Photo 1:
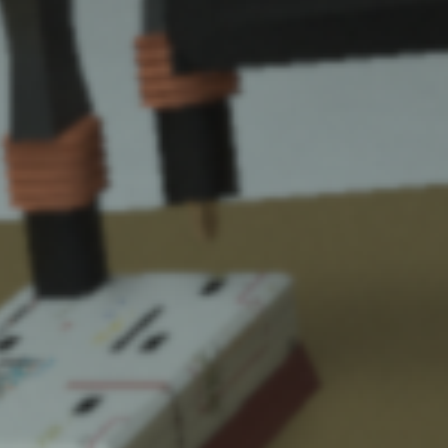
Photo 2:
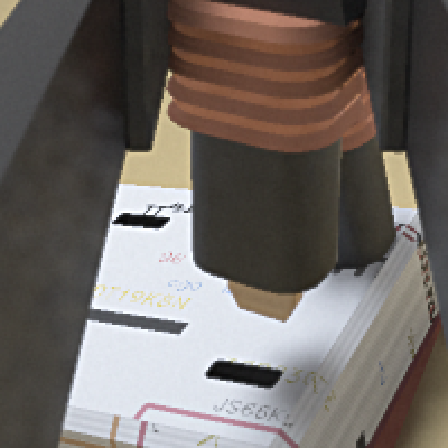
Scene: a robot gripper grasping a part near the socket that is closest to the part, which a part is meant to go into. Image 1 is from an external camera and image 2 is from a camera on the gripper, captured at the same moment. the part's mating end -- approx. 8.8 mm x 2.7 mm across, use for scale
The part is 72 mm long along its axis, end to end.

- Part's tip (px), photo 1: [206, 239]
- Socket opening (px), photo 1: [213, 286]
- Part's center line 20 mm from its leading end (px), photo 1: [195, 132]
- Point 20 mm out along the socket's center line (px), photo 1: [202, 182]
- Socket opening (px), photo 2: [243, 373]
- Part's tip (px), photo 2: [264, 310]
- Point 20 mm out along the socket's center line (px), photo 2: [209, 225]
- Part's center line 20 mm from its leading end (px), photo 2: [265, 155]
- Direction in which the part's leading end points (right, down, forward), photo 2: [-0.01, 0.95, 0.30]
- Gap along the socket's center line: 8 mm
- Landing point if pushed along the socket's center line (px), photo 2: [277, 368]
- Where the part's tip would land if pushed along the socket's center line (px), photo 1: [211, 280]
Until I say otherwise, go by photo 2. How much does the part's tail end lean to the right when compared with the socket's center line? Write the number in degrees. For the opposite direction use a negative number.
+11
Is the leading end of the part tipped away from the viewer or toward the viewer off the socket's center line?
Away
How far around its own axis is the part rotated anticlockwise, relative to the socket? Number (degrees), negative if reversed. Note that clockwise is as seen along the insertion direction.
0
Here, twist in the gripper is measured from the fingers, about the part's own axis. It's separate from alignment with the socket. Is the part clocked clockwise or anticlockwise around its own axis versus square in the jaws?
Clockwise
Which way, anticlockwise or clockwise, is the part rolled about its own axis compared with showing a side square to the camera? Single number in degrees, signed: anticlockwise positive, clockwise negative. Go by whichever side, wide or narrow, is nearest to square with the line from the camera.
-26
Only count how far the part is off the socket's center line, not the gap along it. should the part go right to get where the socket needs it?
no
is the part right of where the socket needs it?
yes
